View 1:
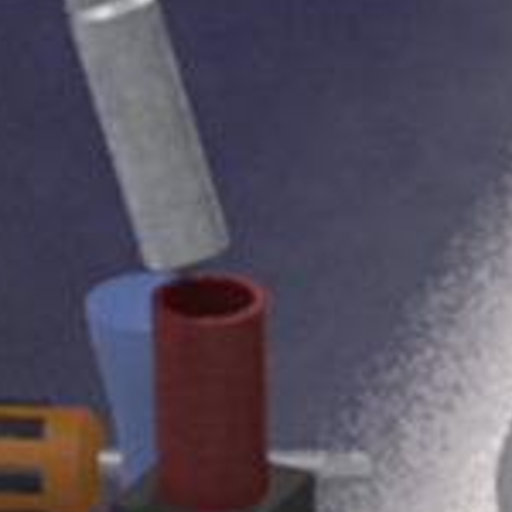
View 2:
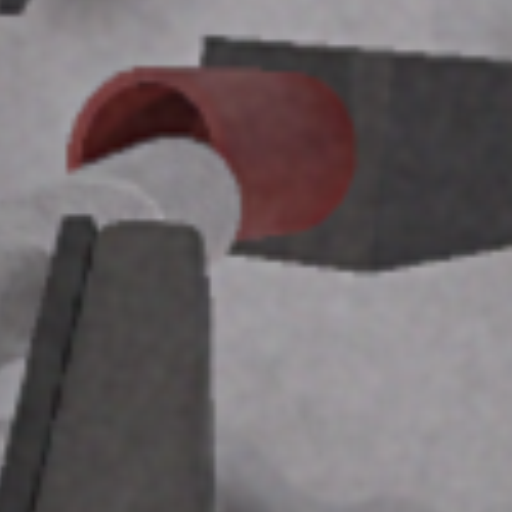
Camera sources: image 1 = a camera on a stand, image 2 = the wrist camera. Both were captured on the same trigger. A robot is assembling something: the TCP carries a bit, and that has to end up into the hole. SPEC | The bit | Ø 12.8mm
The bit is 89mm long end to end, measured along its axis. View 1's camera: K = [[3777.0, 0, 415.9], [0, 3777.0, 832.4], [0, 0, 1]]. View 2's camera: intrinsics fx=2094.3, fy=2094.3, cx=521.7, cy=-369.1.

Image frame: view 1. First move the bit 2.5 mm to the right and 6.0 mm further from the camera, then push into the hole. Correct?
Not yet. That move goes the wrong way. Tilt the bit's tail end 15.2° to the right and 10.5° nearer to the camera, pivoting on its leading end. Shift the bit 2.5 mm to the right and 6.0 mm nearer to the camera. Then slide it straight in.
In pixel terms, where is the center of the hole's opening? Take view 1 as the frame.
(207, 298)
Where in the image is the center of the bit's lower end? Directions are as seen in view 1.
(189, 260)
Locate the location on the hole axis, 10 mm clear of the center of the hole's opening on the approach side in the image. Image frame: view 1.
(206, 235)
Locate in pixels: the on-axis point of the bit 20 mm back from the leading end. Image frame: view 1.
(150, 131)
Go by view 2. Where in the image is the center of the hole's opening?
(146, 157)
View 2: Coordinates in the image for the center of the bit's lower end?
(173, 208)
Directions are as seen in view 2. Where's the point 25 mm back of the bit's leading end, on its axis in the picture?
(121, 238)
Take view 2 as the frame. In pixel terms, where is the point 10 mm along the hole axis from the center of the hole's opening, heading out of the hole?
(93, 159)
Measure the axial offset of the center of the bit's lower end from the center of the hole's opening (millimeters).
3.2
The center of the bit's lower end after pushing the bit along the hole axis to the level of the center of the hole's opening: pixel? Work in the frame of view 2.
(189, 206)
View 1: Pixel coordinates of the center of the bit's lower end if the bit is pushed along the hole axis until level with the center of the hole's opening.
(190, 280)
